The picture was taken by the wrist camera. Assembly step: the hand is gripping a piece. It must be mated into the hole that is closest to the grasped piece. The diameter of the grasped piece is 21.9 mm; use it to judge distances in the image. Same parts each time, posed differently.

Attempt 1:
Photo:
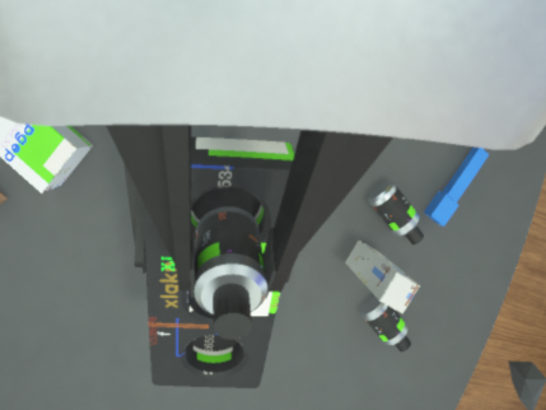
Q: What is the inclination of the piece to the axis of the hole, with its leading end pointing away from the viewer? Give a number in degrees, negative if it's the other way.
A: 0
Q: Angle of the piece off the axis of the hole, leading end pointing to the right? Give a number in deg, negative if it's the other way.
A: 0
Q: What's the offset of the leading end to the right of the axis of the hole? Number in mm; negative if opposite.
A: 0.0

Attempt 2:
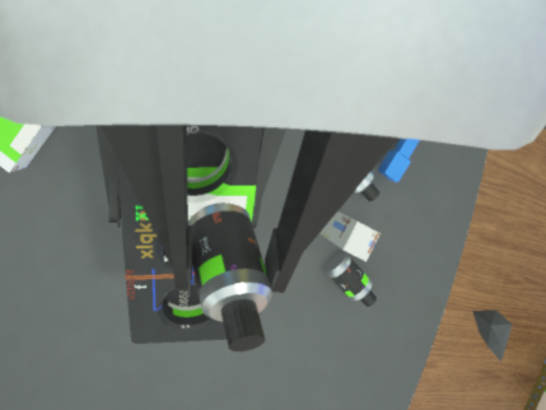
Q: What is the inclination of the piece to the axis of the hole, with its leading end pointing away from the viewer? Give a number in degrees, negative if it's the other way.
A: -17
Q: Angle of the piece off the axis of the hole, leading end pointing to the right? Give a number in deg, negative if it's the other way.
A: -1
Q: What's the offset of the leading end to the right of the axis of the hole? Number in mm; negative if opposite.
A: 3.2

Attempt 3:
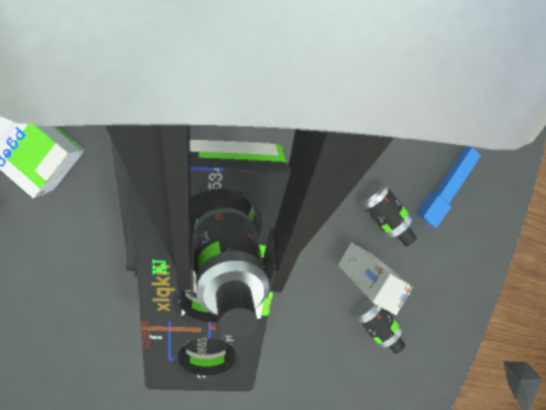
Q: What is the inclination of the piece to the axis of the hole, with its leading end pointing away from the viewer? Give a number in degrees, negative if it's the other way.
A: 2
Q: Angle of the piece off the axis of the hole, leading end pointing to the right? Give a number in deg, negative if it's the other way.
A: -3
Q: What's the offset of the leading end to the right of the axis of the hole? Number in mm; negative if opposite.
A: 1.7

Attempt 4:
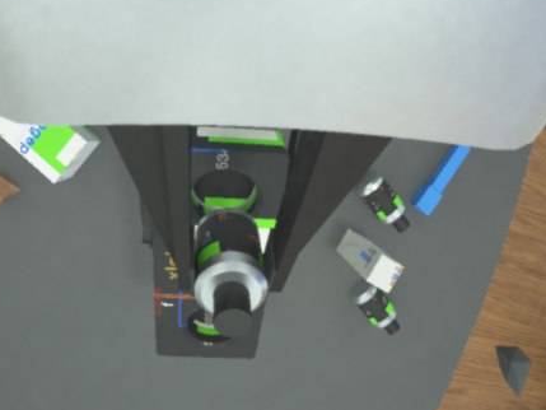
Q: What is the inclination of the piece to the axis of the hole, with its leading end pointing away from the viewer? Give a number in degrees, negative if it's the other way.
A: 2
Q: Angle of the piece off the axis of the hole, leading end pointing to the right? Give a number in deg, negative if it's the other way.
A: 0
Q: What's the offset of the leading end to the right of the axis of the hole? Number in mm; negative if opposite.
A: 0.4

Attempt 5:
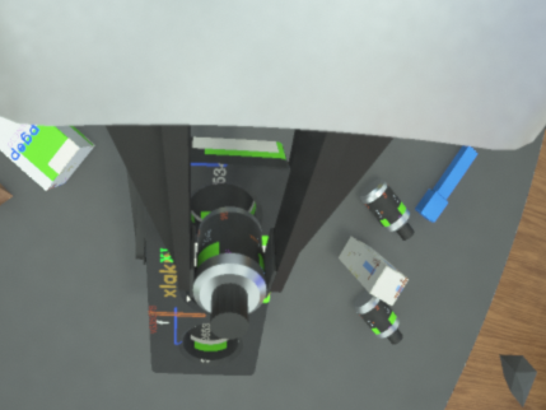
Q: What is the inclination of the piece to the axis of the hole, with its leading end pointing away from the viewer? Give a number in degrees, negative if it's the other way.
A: 0
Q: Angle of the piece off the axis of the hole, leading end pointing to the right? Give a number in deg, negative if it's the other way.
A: 2
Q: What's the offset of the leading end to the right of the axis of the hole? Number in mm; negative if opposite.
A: 2.7
